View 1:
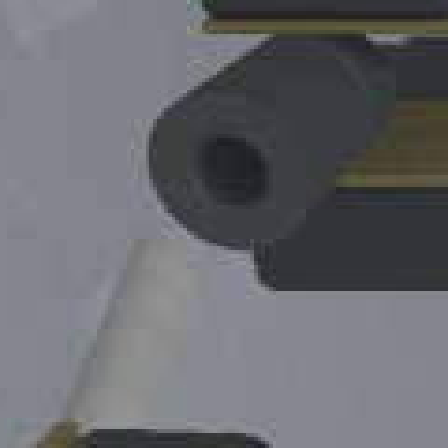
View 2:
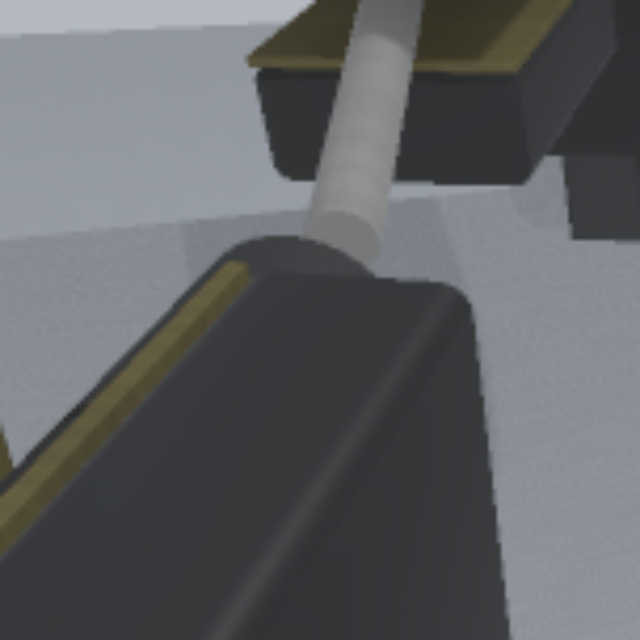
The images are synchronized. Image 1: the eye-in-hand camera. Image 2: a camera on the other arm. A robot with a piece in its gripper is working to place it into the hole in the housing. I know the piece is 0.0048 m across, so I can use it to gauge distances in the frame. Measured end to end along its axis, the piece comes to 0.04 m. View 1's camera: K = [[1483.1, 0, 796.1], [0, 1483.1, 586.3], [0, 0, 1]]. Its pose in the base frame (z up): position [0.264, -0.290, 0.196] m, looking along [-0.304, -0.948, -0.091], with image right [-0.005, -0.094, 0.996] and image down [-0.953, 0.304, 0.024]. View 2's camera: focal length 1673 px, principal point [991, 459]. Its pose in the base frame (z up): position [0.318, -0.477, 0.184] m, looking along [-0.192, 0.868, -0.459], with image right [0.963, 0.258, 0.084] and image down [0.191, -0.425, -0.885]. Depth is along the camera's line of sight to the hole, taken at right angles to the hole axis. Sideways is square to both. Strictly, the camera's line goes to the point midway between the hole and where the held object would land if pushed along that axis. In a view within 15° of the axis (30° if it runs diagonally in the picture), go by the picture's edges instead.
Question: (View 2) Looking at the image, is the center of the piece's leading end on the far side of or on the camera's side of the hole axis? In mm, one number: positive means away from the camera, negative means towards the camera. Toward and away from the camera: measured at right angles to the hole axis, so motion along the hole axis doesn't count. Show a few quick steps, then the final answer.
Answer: View 2: leading end at [341, 243], hole at [303, 330]
View 1: leading end at [167, 262], hole at [228, 173]
Let g be the gap along the axis, d the offset away from view 2's camera, and s the offset to the right in view 2
s ≈ -1.5 mm
In view 2 it looks 5.9 mm out along the axis: 0.58 g - 0.81 d - 0.01 s = 5.9
In view 1 it looks 7.2 mm out along the axis: 0.44 g + 0.89 d + 0.06 s = 7.2
Solving: g = 12.8 mm, d = 1.9 mm
Answer: 1.9
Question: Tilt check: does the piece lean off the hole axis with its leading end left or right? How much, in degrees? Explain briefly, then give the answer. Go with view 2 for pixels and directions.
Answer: Leading end at [341, 243]
30 mm back along its center line: [383, 43]
If it were straight, that would be at [472, 86]
The difference has a component of 96.2 px left
At about 13.7 px/mm, that's 96.2 / 13.7 = 7.0 mm
Its rear end leans asin(7.0 / 30) = 13° that way, so its leading end points right
Answer: Right, 13°
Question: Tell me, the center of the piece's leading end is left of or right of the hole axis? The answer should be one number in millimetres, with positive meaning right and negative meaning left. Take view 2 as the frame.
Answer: -1.5
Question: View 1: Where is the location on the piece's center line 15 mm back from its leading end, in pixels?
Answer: [117, 394]
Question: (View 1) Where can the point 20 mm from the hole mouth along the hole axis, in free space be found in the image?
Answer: [121, 266]
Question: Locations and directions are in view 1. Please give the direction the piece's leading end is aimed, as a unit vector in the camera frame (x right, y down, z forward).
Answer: [-0.10, -0.69, 0.71]
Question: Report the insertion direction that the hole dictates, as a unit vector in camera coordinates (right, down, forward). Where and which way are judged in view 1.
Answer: [0.01, -0.53, 0.85]
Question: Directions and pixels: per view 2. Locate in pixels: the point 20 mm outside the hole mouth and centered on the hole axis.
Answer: [412, 194]
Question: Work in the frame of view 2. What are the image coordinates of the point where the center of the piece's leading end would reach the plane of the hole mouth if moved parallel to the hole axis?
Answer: [264, 334]
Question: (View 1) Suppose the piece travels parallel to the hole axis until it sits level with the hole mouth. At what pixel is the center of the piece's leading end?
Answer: [229, 204]
